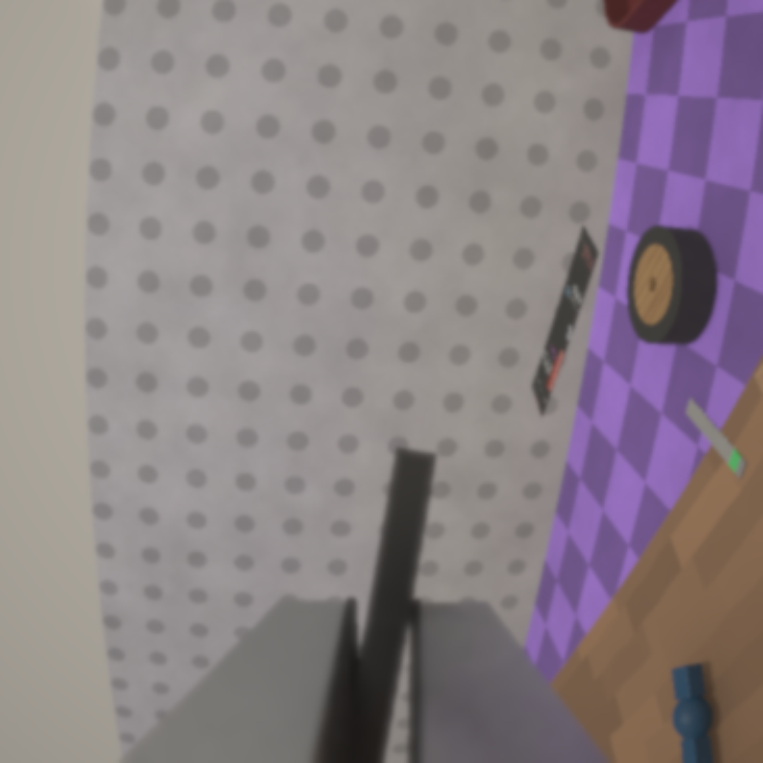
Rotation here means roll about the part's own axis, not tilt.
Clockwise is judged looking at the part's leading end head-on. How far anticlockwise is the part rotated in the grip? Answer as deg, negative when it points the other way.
9
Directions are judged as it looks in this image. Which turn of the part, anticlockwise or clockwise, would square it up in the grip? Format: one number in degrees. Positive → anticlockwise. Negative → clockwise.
9
